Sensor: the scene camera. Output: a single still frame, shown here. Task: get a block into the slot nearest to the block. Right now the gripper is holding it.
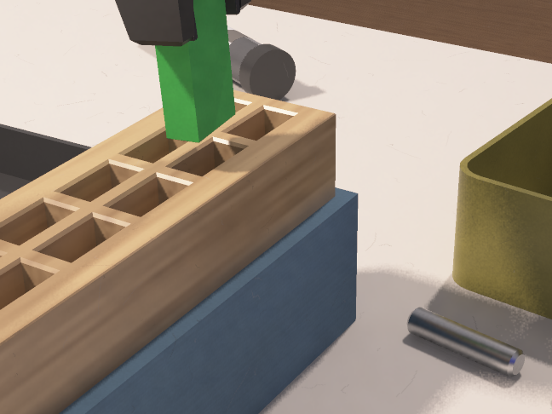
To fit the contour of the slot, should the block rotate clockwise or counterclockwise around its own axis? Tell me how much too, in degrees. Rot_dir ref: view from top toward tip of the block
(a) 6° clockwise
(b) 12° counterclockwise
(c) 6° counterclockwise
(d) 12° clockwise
a

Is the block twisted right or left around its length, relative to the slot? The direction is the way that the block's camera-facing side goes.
Right

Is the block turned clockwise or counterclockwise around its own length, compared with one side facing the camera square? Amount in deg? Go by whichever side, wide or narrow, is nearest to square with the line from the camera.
32° clockwise

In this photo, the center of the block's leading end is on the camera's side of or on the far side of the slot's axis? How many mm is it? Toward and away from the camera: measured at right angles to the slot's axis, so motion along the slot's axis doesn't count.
0 mm

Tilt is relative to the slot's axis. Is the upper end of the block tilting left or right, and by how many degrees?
Left, 3 degrees

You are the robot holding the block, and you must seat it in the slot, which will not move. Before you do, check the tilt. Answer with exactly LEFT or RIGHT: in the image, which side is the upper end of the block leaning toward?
LEFT
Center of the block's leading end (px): (201, 126)
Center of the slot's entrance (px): (207, 156)
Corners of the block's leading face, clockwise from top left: (166, 138), (204, 110), (235, 114), (199, 143)
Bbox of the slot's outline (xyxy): [169, 138, 244, 174]
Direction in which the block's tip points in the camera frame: [0.06, 0.85, 0.52]
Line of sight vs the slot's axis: 65°
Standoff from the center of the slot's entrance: 9 mm
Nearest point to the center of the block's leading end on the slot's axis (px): (205, 126)
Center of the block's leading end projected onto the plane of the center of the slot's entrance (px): (203, 156)
